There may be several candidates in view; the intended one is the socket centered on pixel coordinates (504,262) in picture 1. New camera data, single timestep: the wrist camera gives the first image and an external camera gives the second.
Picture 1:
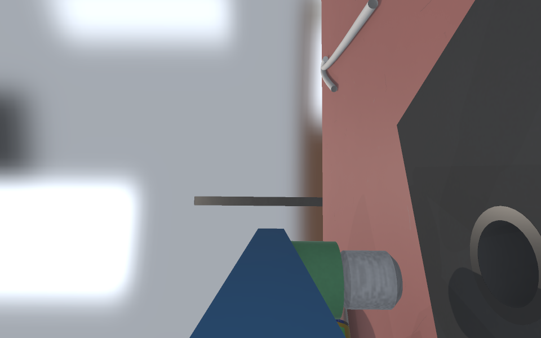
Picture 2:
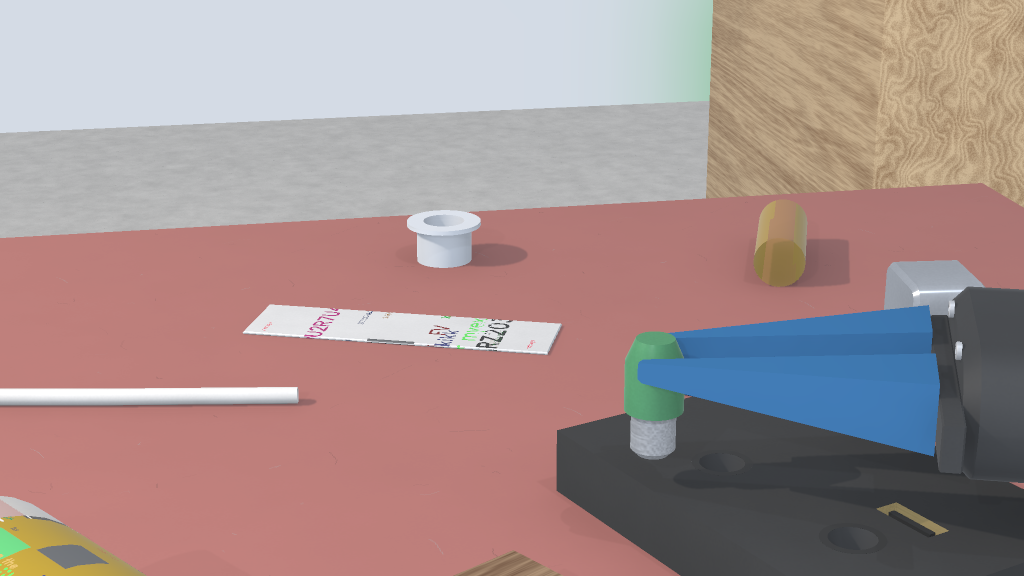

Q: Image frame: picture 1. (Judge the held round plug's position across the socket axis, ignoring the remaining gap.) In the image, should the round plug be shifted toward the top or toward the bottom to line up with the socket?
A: Toward the top
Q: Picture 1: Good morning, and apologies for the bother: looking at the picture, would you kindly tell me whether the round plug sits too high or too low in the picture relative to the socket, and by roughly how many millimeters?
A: Too low, by 3.3 mm
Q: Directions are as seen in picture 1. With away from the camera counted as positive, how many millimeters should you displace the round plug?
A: -25.6 mm
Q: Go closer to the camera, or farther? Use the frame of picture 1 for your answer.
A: Closer.
